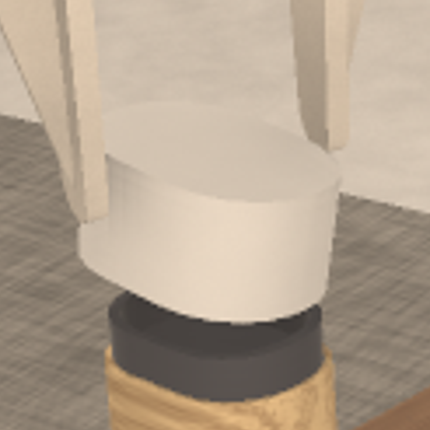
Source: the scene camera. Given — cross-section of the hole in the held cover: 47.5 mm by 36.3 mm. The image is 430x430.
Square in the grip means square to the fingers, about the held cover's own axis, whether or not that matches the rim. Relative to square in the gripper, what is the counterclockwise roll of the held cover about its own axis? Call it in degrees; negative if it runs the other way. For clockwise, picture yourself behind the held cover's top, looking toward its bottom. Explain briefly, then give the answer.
Across its bottom, its midline runs from (109, 223) to (297, 314)
Square in the fingers, that would run from (154, 215) to (250, 323)
So it's rolled about 25° counterclockwise
Answer: 25
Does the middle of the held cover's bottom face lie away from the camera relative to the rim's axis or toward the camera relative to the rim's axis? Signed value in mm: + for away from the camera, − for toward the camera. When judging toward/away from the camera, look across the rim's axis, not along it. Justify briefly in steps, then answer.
Bottom at (201, 267), rim at (214, 312)
Gap along the axis ≈ 9.4 mm
Pushed straight on, it lands at (204, 309)
Its miss has a component of 4.0 px away from the camera
Scale that way ≈ 2.09 px/mm
Offset = 4.0 / 2.09 = 1.9 mm
Answer: 1.9
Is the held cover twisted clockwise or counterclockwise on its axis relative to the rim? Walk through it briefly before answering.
Across its bottom, its midline runs from (109, 223) to (297, 314)
Matched to the rim, that would run from (113, 222) to (293, 315)
So it's rolled about 3° counterclockwise
Answer: Counterclockwise
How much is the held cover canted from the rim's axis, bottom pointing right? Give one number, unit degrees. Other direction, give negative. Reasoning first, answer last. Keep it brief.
Bottom at (201, 267)
20 mm back along its center line: (211, 177)
If it were straight, that would be at (193, 177)
The difference has a component of 17.8 px right
At about 4.97 px/mm, that's 17.8 / 4.97 = 3.6 mm
Its top leans asin(3.6 / 20) = 10° that way, so its bottom points left
Answer: -10
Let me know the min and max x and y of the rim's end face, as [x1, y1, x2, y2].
[108, 269, 321, 358]
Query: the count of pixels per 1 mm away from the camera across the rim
2.1
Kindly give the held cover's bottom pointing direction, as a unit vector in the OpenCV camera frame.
[-0.11, 0.91, 0.40]
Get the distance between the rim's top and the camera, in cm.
64.6 cm
